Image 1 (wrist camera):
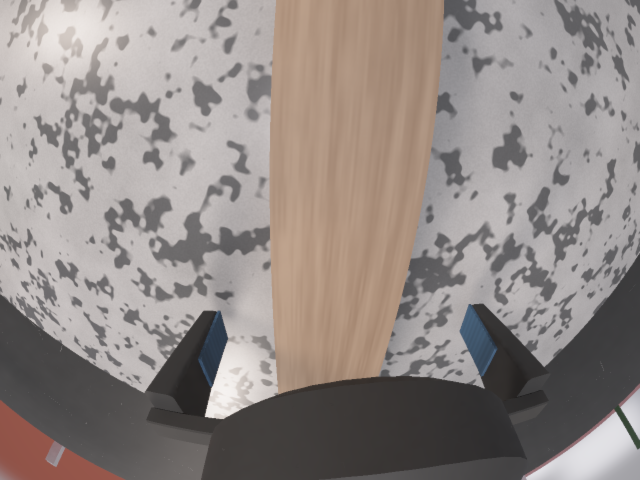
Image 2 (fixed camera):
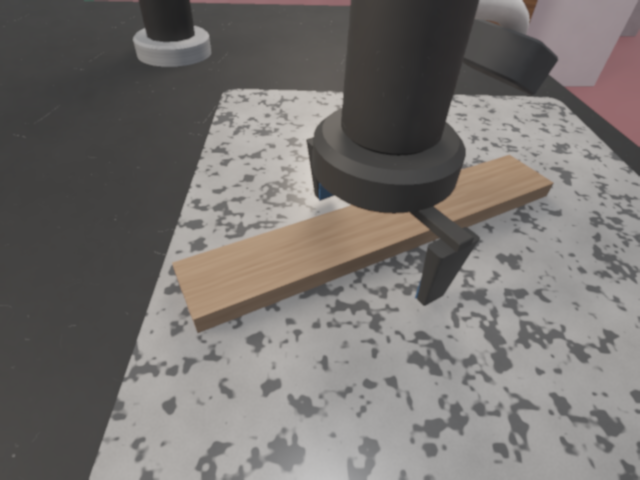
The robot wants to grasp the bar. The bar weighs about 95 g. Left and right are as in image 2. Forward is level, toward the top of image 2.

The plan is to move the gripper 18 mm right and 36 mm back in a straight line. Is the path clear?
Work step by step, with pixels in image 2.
Path of the gripper's tip: (371, 239) to (406, 282)
Height above the table: 5 mm to 5 mm
After 22 mm, a finger hits the bar at (334, 210).
Answer: No
